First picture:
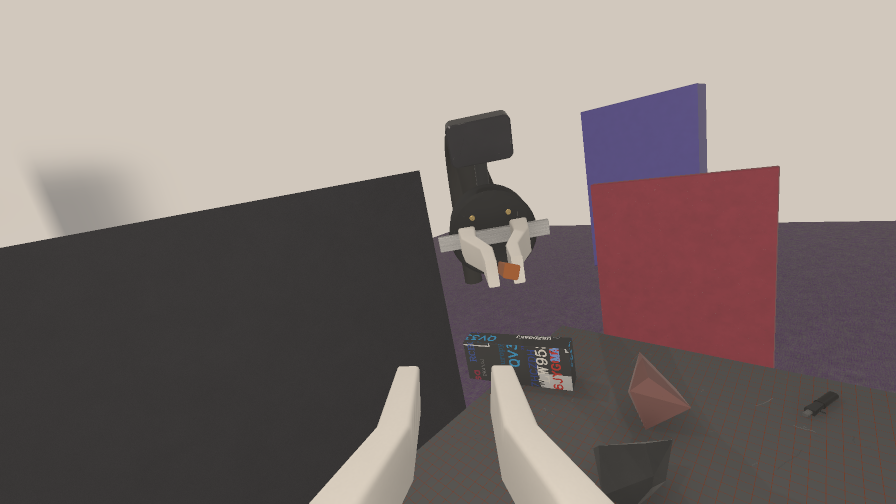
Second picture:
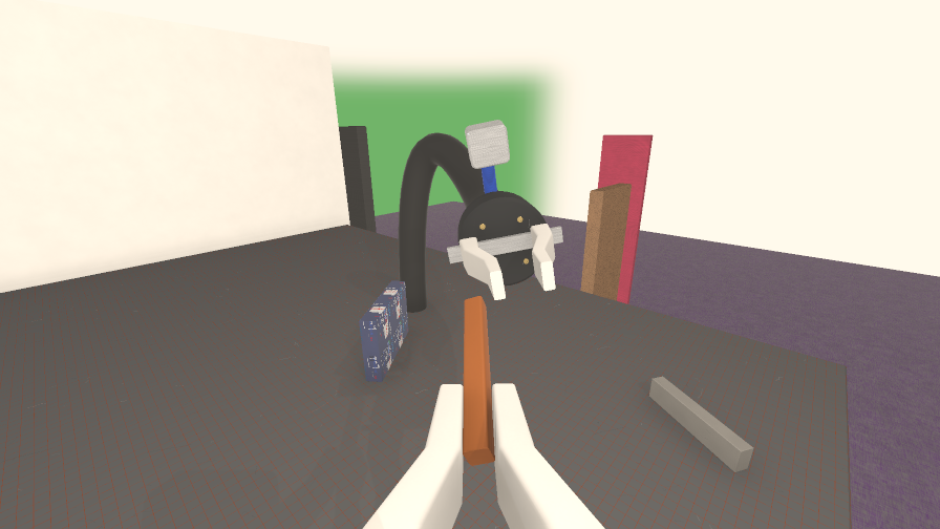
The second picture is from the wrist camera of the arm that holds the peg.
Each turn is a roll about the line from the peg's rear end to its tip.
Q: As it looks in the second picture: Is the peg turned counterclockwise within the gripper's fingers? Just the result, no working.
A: yes

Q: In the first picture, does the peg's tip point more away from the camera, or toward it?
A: toward

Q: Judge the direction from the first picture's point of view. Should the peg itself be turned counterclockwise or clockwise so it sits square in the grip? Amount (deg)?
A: 18.8 degrees counterclockwise

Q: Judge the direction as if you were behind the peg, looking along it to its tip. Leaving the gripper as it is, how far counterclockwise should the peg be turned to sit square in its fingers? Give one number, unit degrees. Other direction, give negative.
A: -18.8

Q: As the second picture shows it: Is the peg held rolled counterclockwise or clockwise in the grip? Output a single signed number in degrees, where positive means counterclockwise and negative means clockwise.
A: 18.8
